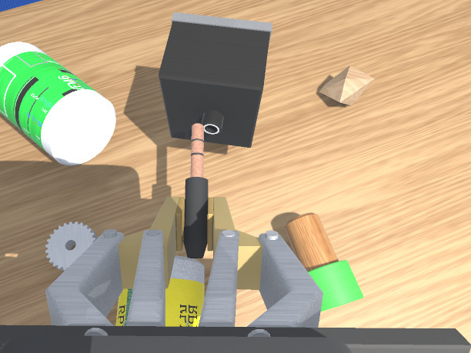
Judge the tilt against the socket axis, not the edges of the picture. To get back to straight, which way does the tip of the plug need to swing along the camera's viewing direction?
Away from the camera

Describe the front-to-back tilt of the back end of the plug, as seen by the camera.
Leaning away from the camera

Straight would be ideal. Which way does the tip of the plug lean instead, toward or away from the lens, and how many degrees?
Toward the lens, 6°

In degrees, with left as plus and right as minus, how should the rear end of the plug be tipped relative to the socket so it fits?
+9°

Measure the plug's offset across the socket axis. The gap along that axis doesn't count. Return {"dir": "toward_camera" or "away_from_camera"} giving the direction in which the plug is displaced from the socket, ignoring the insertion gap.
{"dir": "toward_camera"}

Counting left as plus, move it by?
-7.2 mm
